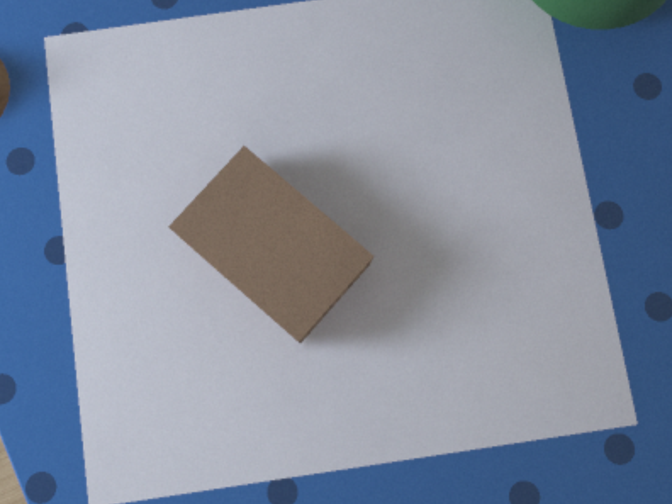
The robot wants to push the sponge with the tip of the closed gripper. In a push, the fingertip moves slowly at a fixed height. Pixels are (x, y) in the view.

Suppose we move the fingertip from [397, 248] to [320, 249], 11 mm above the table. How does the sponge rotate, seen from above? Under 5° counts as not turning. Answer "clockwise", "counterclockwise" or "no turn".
clockwise
